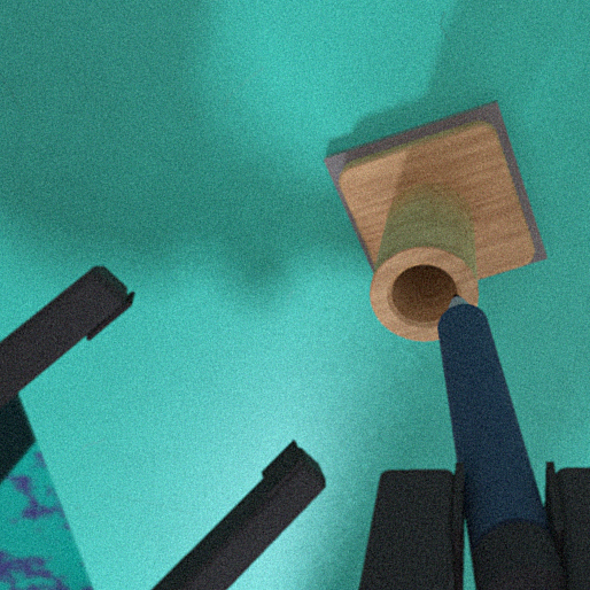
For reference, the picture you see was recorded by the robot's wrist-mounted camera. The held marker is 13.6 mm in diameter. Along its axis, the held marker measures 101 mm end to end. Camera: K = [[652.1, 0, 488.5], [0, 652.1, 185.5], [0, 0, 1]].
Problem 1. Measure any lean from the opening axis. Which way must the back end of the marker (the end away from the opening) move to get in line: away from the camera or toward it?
Away from the camera

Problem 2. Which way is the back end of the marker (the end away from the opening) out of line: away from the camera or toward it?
Toward it

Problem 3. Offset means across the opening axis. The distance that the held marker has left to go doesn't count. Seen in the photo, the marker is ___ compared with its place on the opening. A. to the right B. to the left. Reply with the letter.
A

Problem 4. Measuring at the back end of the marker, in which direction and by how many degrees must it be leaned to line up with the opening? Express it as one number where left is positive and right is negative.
+5.4°

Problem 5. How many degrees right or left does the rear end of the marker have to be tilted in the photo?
5.4° left.
